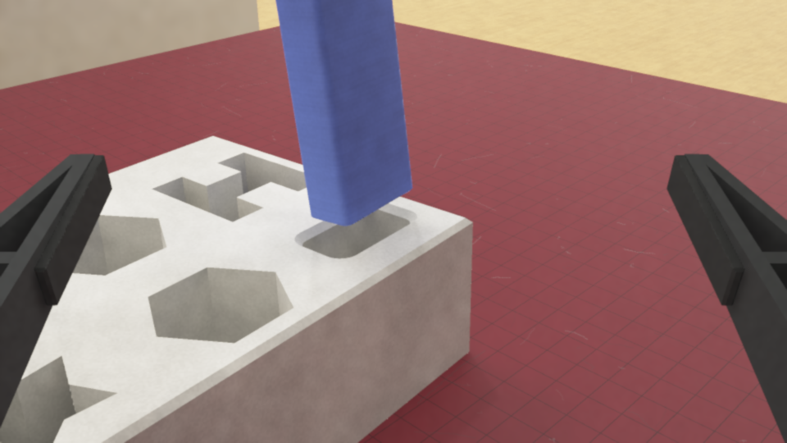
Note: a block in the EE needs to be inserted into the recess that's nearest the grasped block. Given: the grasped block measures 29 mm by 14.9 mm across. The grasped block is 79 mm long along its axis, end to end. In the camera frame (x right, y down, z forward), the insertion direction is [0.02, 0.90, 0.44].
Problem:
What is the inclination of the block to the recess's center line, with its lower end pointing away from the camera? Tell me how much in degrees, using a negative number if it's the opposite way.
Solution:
-2.1
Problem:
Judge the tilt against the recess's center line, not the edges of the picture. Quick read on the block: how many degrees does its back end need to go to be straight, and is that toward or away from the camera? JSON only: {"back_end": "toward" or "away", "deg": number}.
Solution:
{"back_end": "toward", "deg": 2.1}
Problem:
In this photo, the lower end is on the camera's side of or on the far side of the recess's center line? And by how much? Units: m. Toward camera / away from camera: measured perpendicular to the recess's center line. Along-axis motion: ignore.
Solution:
0.0005 m to the camera's side
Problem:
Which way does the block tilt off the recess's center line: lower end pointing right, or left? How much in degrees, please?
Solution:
5.2° right
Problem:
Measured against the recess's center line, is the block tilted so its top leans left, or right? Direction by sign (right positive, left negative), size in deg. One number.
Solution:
-5.2
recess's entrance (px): (357, 227)
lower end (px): (363, 202)
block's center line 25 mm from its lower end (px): (351, 115)
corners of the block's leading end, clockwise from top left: (307, 217), (376, 179), (416, 187), (348, 228)
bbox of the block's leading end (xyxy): [307, 179, 416, 228]
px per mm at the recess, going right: 3.6
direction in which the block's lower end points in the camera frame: [0.11, 0.91, 0.41]
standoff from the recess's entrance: 0.0079 m
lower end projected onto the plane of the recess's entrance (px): (364, 227)
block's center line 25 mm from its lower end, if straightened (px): (359, 116)
